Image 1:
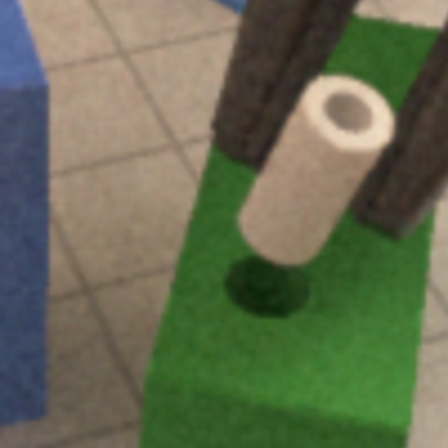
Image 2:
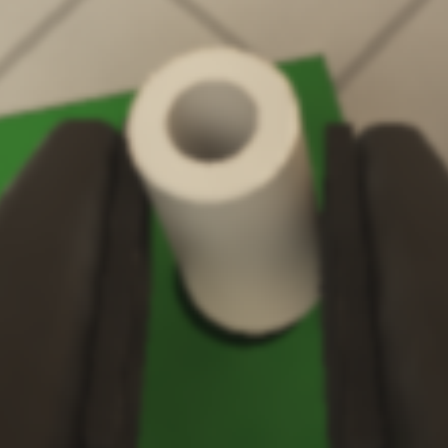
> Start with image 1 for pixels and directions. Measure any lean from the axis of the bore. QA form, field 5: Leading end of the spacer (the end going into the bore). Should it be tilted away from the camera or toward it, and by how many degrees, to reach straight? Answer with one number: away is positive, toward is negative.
-5.9°

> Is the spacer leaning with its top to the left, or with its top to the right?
Top to the right

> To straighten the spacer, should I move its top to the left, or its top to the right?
Top to the left

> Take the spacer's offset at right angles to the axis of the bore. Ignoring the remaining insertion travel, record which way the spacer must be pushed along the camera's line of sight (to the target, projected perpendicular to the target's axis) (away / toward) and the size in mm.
Toward, 2 mm
